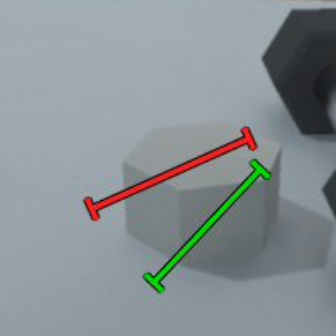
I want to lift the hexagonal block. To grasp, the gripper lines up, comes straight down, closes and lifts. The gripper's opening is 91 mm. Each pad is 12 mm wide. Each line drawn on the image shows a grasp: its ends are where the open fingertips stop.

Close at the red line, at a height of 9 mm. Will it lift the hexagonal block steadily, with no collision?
No
